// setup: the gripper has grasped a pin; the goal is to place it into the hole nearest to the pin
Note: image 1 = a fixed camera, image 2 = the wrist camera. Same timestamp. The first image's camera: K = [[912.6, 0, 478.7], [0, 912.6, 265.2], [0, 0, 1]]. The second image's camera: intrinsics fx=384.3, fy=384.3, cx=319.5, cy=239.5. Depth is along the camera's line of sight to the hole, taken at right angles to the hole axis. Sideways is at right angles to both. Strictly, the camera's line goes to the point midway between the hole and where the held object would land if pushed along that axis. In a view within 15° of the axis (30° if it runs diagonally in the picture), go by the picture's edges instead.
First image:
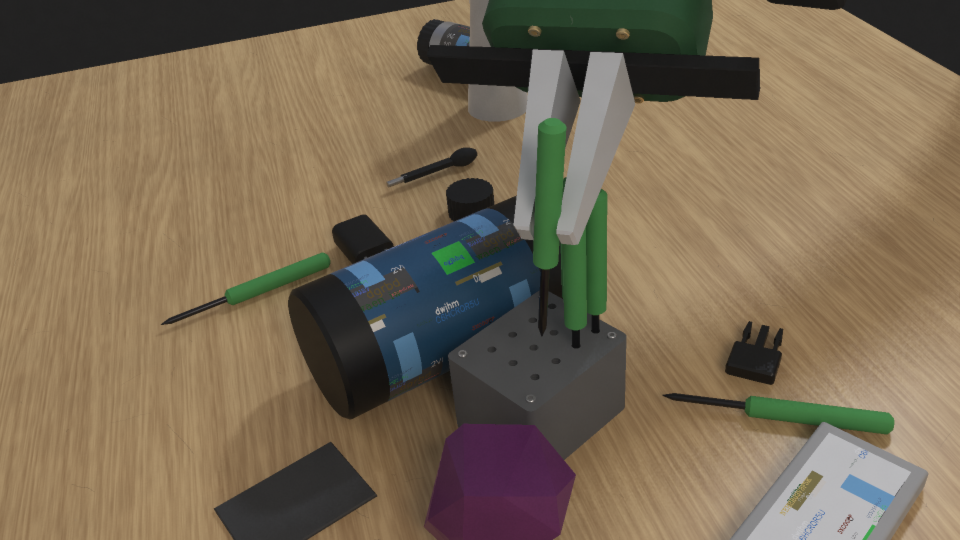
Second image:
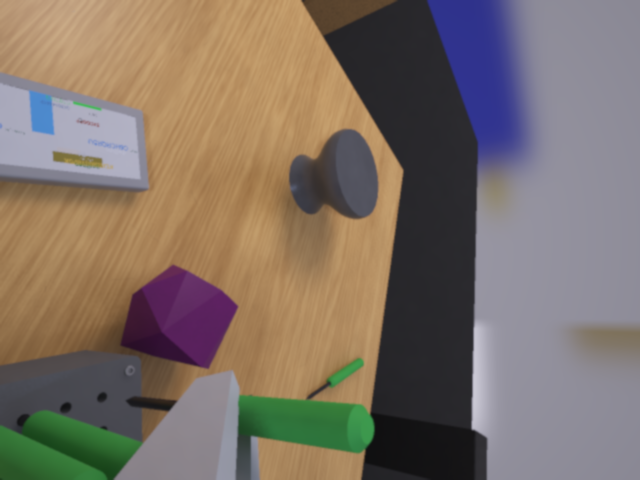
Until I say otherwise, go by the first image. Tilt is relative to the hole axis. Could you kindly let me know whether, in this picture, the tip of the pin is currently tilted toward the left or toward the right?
The tip is tilted toward the left.
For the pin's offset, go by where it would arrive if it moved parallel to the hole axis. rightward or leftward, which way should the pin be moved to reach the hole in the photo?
leftward
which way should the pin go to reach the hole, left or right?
left
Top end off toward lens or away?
toward
